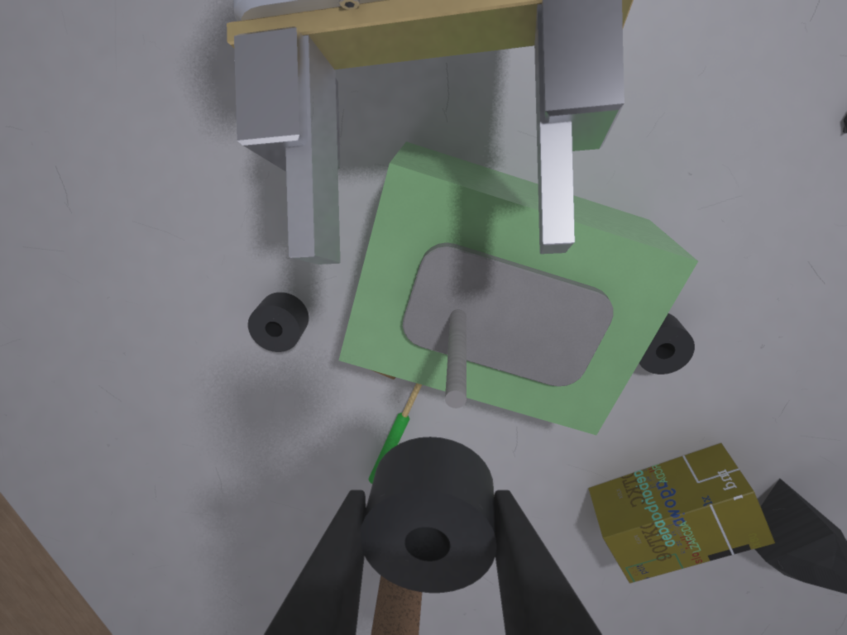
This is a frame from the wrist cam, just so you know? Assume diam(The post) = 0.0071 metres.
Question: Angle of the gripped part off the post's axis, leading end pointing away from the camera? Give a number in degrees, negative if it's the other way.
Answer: 3
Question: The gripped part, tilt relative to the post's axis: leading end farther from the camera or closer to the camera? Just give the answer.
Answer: farther
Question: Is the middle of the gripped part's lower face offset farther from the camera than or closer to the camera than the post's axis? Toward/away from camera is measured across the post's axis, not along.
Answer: closer
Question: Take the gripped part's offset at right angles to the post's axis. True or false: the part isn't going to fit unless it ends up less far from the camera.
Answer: False
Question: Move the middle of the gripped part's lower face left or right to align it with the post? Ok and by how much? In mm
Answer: right, 5.0 mm
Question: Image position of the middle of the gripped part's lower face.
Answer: (433, 485)
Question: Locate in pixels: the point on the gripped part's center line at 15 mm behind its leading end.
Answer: (428, 530)
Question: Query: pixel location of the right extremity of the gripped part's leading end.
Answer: (493, 490)
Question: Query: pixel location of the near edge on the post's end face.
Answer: (456, 390)
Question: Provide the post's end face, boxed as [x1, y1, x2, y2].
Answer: [444, 390, 466, 408]
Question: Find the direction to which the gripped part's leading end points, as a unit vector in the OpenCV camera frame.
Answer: [0.09, -0.39, 0.92]
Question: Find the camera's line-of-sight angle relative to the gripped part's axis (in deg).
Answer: 42°
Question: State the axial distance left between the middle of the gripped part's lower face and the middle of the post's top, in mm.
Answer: 41.8 mm
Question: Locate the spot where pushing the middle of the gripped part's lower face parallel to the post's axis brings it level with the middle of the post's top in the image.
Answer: (440, 391)
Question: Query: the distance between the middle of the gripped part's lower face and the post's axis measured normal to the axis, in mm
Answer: 5.7 mm
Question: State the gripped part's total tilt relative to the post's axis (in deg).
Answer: 3°
